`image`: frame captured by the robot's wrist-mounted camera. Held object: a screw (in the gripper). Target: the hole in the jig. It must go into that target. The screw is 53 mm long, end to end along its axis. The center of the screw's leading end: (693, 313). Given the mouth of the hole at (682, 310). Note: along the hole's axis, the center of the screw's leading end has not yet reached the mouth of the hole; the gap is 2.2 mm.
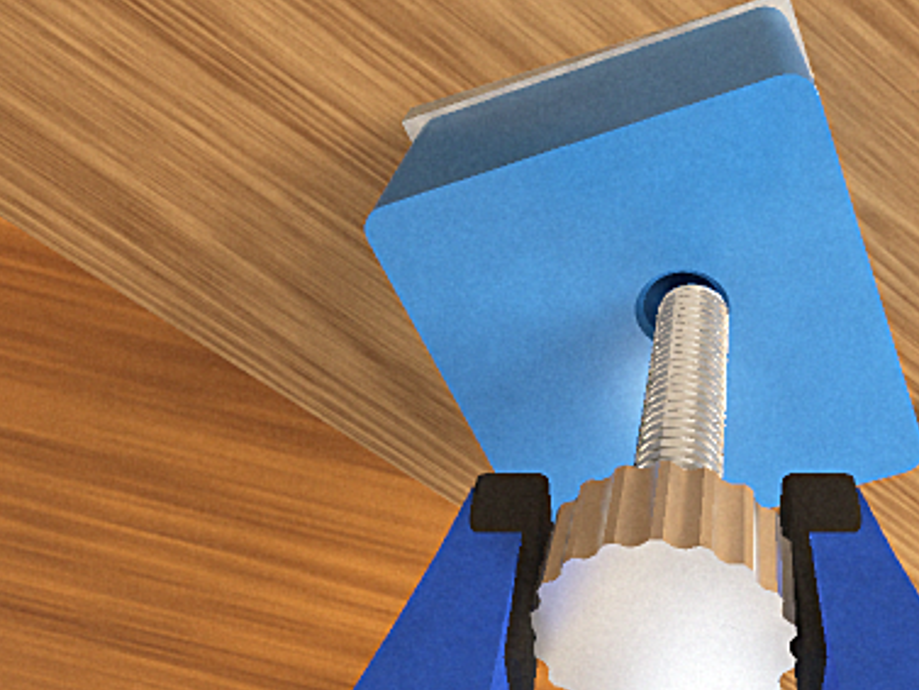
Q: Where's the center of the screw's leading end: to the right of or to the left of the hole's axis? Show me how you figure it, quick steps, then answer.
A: Tip at (693, 313), hole at (682, 310)
Gap along the axis ≈ 2.2 mm
Pushed straight in, it lands at (692, 304)
Its miss has a component of 10.7 px to the right
Scale that way ≈ 7.15 px/mm
Offset = 10.7 / 7.15 = 1.5 mm
Answer: Right
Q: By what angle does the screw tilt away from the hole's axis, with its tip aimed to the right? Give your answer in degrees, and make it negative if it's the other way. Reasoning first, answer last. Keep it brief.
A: Tip at (693, 313)
50 mm back along its center line: (664, 609)
If it were straight, that would be at (707, 610)
The difference has a component of 43.1 px to the left
At about 10.91 px/mm, that's 43.1 / 10.91 = 4.0 mm
Its tail end leans asin(4.0 / 50) = 5° that way, so its tip points to the right
Answer: 5
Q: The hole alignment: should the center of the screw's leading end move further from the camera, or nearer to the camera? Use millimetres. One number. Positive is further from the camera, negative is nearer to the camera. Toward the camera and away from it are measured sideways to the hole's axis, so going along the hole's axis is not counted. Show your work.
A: Tip at (693, 313), hole at (682, 310)
Gap along the axis ≈ 2.2 mm
Pushed straight in, it lands at (692, 304)
Its miss has a component of 5.0 px nearer to the camera
Scale that way ≈ 6.08 px/mm
Offset = 5.0 / 6.08 = 0.8 mm
Answer: 0.8
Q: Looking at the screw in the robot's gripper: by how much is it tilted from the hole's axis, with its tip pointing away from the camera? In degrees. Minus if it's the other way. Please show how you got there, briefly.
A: Tip at (693, 313)
50 mm back along its center line: (664, 609)
If it were straight, that would be at (707, 610)
The difference has a component of 1.3 px nearer to the camera
At about 7.82 px/mm, that's 1.3 / 7.82 = 0.2 mm
Its tail end leans asin(0.2 / 50) = 0° that way
Answer: 0
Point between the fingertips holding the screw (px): (665, 502)
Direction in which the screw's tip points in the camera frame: [0.08, -0.43, 0.90]
